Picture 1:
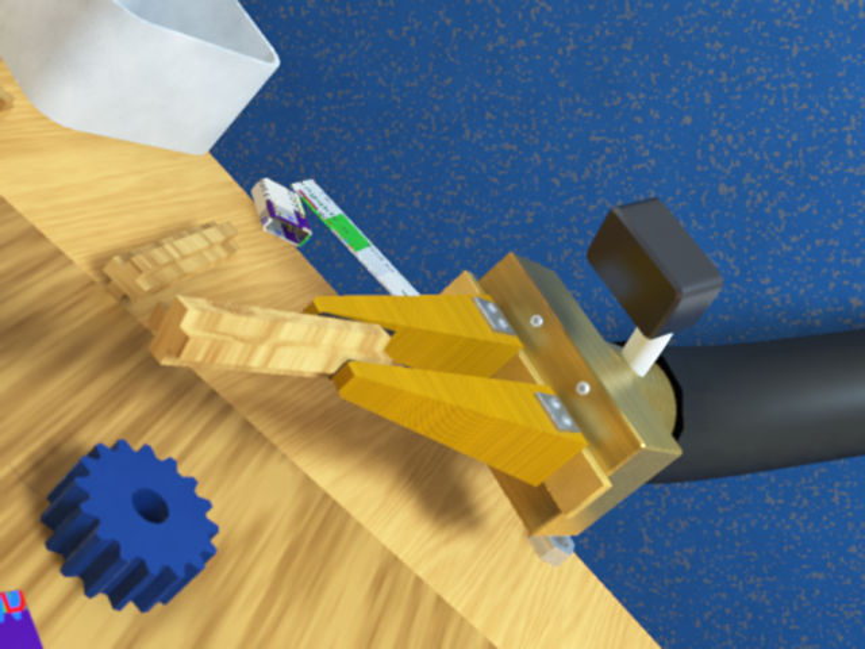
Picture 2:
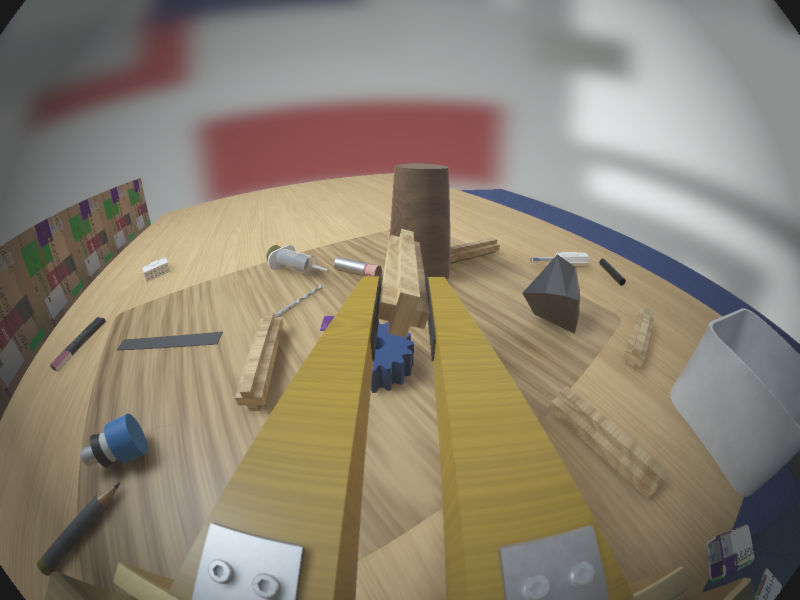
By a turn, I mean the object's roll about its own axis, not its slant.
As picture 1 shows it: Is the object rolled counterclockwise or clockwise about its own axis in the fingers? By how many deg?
counterclockwise, 15°
